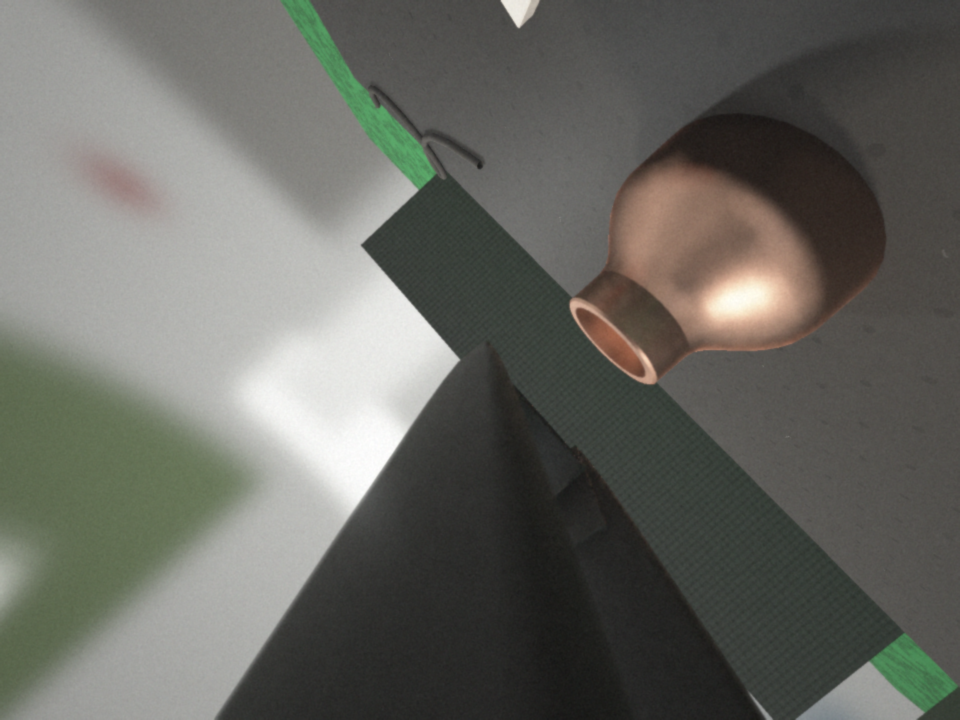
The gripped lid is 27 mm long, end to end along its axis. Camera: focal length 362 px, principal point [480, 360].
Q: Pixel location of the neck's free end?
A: [608, 342]

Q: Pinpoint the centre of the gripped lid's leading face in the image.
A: [539, 414]

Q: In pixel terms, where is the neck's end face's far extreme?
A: [600, 350]

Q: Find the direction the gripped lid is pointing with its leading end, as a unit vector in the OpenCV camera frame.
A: [0.74, -0.67, -0.05]

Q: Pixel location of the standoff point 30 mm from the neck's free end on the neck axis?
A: [548, 395]

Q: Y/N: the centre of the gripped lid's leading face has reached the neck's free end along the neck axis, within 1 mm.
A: no

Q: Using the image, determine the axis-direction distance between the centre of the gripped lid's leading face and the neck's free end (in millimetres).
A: 37.2 mm

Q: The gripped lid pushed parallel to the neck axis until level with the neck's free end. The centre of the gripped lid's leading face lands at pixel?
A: [617, 345]

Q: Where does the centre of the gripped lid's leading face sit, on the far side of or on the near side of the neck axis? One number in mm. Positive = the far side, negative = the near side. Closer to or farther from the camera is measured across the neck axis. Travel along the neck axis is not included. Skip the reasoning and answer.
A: -6.7

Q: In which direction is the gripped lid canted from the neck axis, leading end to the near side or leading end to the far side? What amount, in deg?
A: 0.0°

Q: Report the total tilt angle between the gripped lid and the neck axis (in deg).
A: 0.0°
